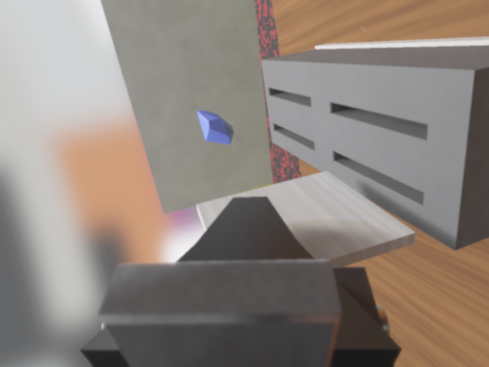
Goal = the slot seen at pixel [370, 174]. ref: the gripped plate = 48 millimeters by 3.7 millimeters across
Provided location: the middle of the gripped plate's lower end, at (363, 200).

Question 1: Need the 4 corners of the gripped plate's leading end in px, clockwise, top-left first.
(327, 170), (416, 232), (415, 243), (327, 179)
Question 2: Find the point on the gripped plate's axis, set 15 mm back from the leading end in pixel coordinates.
(322, 212)
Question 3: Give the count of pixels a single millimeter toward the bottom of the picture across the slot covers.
2.8
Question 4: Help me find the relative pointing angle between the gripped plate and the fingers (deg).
71
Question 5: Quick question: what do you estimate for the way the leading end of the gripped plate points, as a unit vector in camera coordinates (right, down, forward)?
[0.95, -0.24, 0.20]
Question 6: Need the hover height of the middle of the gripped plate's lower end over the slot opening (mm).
10.9
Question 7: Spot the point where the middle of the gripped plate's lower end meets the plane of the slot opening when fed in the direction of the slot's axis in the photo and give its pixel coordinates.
(390, 191)
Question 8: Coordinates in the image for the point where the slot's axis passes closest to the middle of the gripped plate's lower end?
(344, 182)
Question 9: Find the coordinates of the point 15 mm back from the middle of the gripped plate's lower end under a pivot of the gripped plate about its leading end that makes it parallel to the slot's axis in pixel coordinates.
(323, 213)
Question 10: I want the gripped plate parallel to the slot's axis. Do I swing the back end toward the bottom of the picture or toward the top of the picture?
down
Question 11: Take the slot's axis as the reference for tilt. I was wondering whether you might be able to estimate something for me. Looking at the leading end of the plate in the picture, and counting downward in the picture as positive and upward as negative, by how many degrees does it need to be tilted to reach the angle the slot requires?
-2°
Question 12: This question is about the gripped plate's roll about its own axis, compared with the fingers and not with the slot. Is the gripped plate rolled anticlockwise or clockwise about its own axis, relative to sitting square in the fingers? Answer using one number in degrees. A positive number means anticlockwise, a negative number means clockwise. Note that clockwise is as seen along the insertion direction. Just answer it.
15
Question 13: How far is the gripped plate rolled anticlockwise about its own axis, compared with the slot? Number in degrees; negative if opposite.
-2
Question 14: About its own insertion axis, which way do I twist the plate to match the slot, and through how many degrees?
Counterclockwise, through 2 degrees.
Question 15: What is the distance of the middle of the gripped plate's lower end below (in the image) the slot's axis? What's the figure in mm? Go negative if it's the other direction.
7.9
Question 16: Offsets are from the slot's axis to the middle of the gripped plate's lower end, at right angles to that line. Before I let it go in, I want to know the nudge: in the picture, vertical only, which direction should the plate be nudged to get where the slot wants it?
Up
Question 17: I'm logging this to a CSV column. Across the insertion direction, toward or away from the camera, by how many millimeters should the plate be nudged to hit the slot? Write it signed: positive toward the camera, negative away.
-7.7
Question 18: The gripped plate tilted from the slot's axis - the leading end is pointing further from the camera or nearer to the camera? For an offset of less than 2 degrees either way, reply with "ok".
ok
